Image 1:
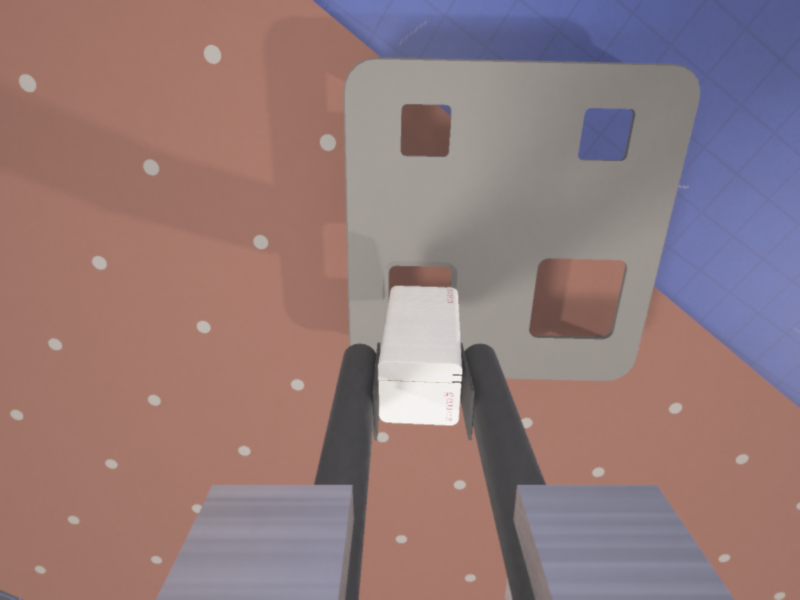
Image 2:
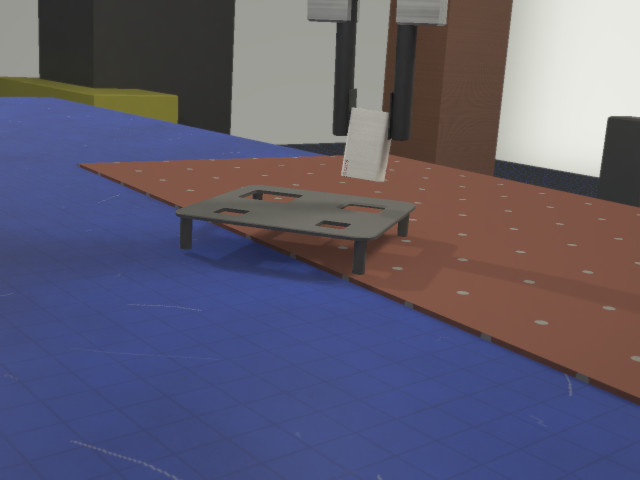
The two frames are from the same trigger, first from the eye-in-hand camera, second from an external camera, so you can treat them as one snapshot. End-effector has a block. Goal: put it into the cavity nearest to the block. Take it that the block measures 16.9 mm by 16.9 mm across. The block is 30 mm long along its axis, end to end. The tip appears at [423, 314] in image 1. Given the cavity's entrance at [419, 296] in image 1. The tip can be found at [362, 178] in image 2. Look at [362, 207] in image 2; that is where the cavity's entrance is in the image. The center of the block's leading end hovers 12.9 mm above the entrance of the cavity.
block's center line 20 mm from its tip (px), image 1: [420, 363]
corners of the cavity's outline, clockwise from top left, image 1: [388, 266], [452, 267], [448, 324], [388, 323]
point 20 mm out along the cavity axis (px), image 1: [420, 328]
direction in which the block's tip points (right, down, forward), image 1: [0.07, -0.53, 0.85]
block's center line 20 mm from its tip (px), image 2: [370, 134]
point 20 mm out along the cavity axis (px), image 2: [366, 163]
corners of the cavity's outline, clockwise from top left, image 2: [338, 208], [349, 201], [386, 206], [376, 212]
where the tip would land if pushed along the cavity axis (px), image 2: [360, 207]
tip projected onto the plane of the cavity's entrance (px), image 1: [422, 295]

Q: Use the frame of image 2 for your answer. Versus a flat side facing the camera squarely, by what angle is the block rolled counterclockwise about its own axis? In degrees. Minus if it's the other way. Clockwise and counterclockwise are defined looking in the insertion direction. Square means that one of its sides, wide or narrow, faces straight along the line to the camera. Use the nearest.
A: -13.3

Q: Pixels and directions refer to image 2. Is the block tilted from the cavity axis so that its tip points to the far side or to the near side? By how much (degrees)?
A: 7.1° to the near side

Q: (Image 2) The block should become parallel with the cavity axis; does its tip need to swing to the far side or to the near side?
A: far side

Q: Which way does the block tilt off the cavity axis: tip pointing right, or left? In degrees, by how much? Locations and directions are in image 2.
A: 4.9° left

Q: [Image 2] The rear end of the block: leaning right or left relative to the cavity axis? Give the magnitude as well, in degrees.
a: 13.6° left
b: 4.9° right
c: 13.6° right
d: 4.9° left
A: b

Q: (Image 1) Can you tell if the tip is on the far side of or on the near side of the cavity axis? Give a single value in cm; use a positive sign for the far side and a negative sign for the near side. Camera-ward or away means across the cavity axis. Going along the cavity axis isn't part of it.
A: -0.03
